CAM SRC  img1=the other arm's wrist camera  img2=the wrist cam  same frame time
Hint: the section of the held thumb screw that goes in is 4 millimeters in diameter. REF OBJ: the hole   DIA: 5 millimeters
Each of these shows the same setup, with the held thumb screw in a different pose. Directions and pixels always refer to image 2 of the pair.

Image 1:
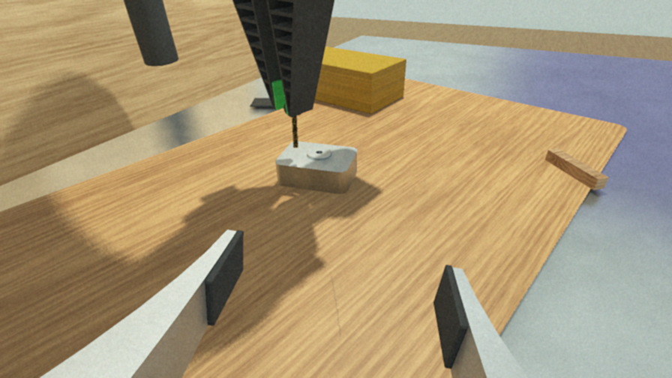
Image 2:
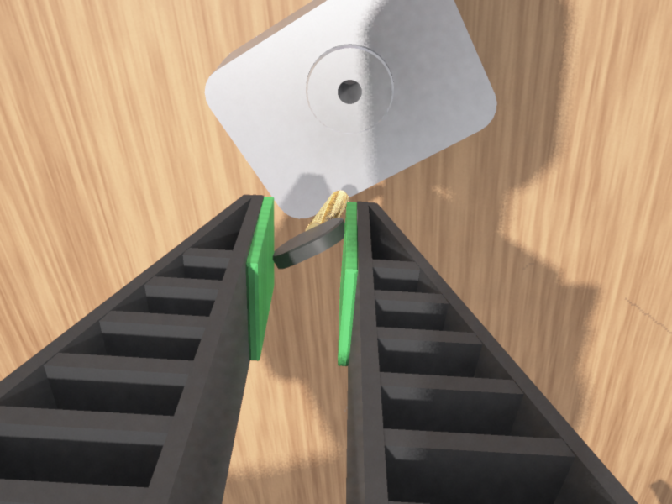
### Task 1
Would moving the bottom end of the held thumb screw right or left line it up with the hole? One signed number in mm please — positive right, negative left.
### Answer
1.5

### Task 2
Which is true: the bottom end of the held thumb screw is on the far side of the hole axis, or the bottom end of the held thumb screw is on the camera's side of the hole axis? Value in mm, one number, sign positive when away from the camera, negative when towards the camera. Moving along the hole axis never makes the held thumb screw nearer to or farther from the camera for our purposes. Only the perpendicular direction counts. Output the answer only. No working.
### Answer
19.4

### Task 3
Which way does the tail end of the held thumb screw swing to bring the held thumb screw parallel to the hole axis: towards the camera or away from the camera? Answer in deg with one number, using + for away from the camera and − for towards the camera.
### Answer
10

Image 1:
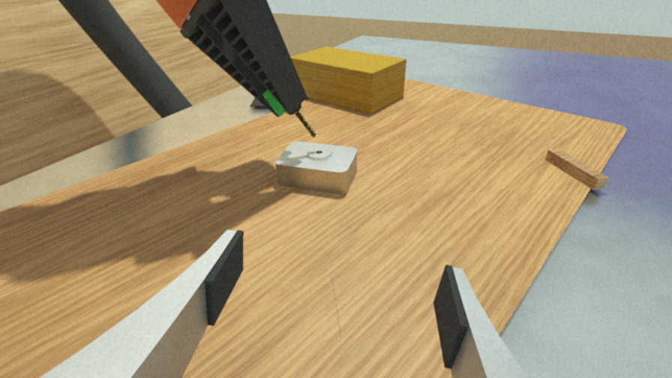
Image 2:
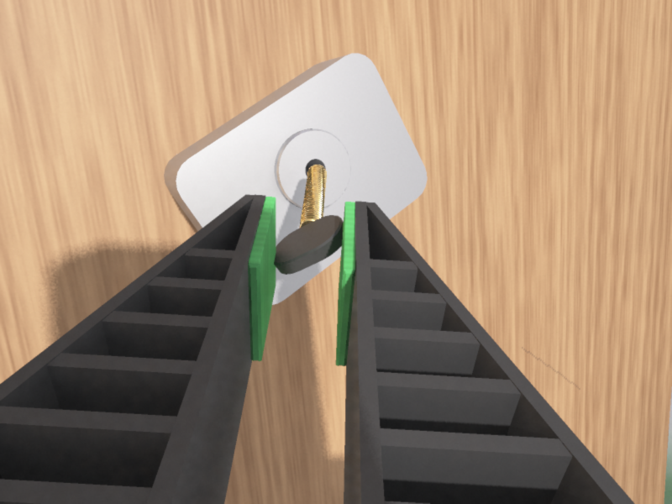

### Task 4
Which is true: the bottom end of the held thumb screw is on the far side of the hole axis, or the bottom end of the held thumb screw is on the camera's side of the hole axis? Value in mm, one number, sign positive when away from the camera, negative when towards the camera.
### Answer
-4.2

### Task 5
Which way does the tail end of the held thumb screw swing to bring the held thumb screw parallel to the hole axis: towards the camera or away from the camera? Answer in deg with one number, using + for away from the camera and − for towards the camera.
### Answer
22

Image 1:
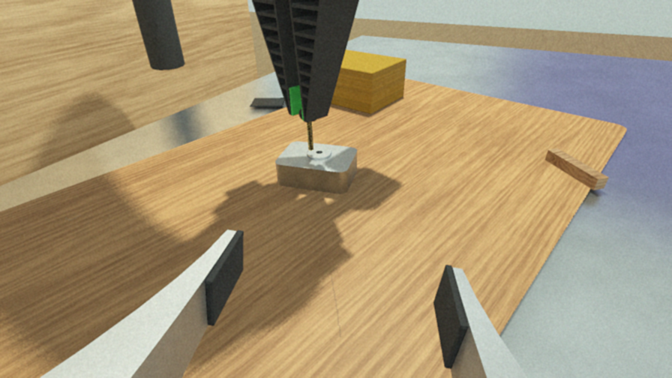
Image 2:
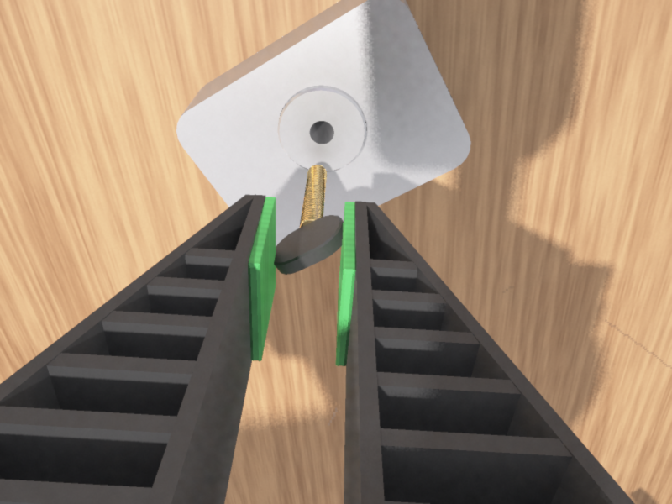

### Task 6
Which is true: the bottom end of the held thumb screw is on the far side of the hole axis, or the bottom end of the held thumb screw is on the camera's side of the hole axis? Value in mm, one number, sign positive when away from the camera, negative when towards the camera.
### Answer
7.0

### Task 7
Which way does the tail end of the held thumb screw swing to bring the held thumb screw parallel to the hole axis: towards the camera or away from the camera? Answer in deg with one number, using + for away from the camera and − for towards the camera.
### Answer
0

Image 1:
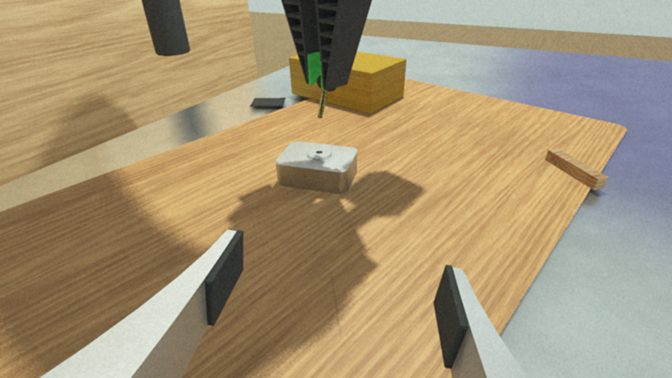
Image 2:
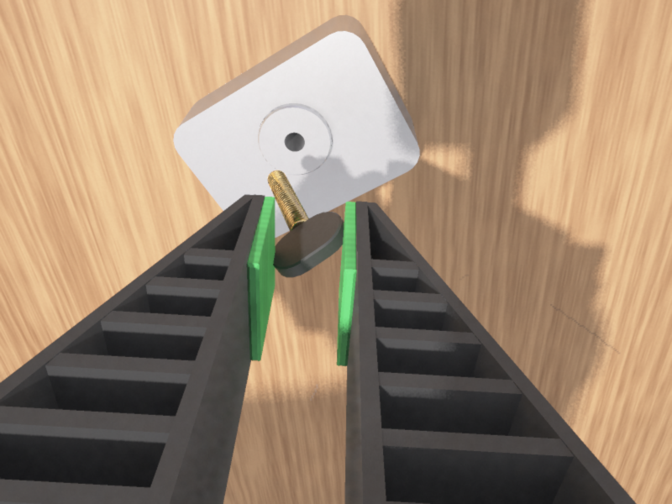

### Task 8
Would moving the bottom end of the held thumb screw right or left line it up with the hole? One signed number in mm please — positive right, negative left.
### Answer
2.0

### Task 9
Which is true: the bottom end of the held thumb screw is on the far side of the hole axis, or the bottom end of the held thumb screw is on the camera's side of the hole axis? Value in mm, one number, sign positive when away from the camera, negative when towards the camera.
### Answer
-2.5

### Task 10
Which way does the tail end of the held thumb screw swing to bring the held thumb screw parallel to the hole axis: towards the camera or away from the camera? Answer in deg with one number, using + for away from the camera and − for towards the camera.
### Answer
6
